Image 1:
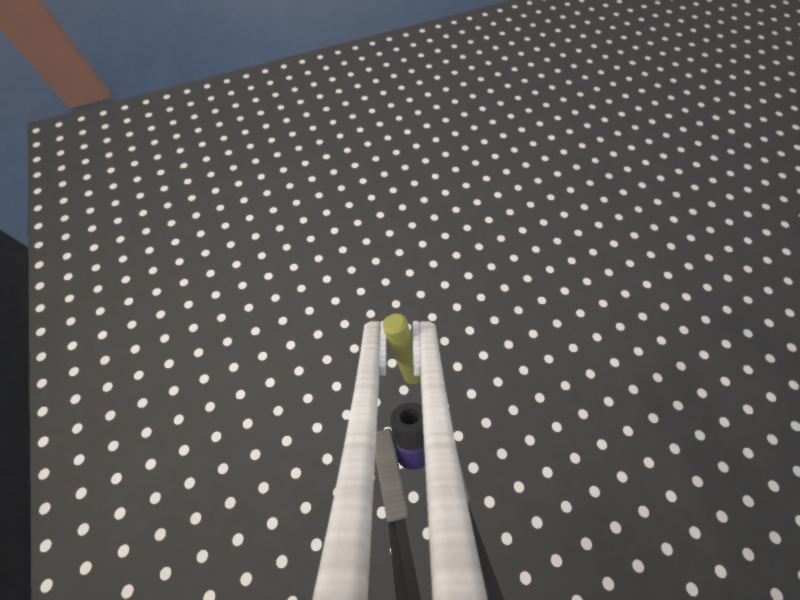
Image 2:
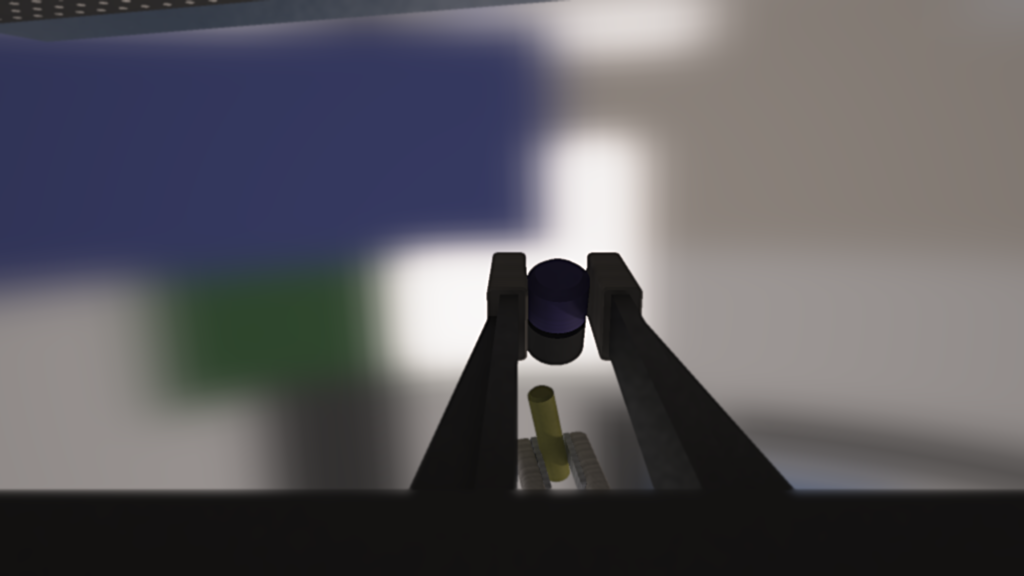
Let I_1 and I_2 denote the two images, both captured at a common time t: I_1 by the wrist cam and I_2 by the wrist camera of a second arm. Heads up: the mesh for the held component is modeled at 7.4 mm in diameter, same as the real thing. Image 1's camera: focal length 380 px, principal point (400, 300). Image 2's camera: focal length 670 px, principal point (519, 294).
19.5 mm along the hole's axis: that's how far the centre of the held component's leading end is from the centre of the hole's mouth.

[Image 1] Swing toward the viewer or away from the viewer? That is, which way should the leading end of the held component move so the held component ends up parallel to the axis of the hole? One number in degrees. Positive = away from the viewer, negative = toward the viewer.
-16
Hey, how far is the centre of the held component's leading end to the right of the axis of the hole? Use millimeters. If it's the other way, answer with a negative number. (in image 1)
3.2
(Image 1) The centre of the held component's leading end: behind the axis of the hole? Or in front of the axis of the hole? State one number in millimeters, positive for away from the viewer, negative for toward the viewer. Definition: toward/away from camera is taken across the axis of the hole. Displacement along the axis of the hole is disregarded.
0.8
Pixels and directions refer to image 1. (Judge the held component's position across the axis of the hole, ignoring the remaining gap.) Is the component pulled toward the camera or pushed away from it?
pushed
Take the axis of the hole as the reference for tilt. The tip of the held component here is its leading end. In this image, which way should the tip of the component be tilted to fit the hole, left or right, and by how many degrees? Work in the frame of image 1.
Left, 8 degrees
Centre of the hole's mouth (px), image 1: (409, 416)
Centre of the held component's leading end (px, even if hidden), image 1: (414, 375)
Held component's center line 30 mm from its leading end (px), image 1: (394, 324)
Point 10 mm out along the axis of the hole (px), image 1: (407, 397)
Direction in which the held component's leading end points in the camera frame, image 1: [0.22, 0.65, 0.73]
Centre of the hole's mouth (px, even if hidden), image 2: (554, 344)
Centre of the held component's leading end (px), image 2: (539, 391)
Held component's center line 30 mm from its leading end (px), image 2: (557, 471)
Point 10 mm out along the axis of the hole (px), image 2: (553, 369)
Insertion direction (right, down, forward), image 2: [0.00, -0.72, -0.70]
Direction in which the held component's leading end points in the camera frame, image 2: [-0.18, -0.85, -0.49]
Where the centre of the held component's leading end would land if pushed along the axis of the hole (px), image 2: (541, 343)
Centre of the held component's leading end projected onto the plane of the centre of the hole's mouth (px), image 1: (417, 413)
